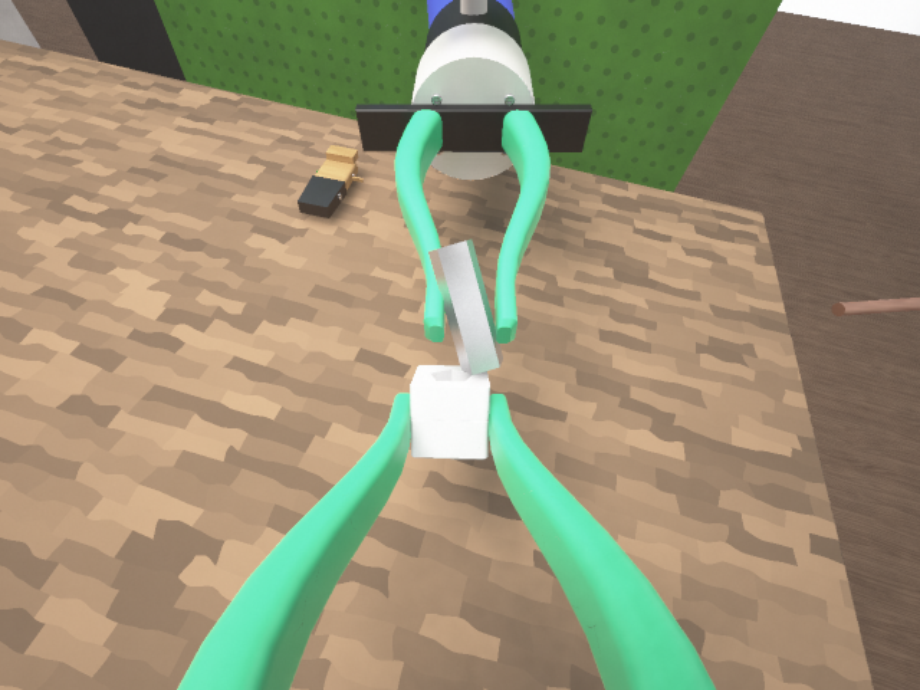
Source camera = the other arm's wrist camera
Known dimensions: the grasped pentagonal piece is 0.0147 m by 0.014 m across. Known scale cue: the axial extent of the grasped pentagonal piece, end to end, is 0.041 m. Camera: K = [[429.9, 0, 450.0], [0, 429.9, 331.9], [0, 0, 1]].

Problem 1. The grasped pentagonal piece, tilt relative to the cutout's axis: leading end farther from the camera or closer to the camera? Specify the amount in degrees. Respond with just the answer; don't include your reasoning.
1° farther
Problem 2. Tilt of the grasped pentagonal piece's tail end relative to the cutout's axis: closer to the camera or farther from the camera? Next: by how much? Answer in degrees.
1° closer
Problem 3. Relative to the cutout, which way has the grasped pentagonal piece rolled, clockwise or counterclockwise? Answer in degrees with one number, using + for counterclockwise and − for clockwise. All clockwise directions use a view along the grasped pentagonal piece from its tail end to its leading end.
5
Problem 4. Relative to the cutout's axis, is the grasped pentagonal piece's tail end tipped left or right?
Left
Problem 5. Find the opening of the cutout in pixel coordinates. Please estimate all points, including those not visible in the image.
[451, 375]
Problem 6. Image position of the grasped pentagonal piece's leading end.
[483, 366]
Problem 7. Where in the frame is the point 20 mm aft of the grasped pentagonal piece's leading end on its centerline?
[467, 309]
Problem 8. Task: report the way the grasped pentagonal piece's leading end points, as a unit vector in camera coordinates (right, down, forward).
[0.27, 0.94, 0.19]
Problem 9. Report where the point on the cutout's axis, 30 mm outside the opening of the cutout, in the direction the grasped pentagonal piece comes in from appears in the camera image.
[452, 286]
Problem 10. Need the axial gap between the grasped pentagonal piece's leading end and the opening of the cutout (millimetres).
3.6
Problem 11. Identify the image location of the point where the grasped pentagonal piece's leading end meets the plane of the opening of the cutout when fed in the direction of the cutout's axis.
[483, 376]
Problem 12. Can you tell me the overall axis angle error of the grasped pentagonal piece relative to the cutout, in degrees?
16
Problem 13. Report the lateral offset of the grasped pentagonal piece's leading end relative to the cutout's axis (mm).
10.8
